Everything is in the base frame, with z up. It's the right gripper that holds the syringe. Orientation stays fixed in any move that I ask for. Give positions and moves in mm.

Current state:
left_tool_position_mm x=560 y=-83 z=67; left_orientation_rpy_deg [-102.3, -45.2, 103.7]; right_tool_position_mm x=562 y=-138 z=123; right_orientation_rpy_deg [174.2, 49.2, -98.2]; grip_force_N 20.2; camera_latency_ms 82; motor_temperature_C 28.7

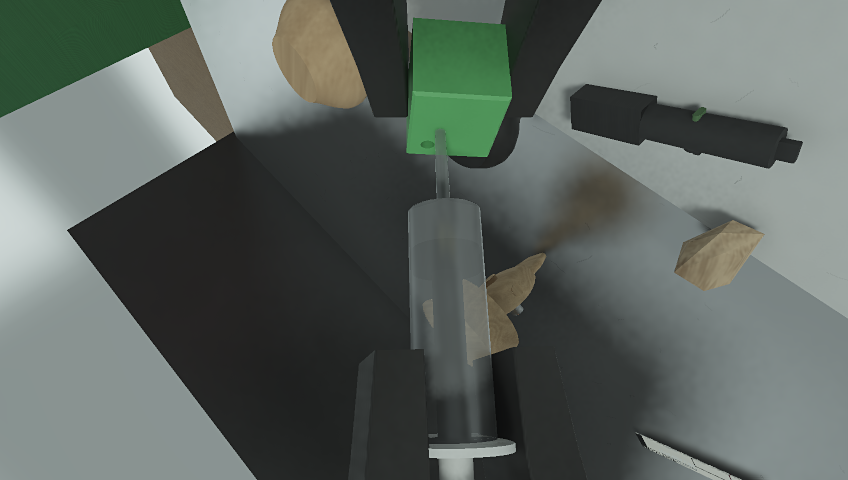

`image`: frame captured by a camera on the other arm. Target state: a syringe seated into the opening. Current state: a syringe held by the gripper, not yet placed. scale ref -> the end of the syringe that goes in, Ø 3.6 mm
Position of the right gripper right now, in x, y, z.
x=562 y=-138 z=123
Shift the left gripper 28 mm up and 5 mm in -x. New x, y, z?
x=555 y=-83 z=95
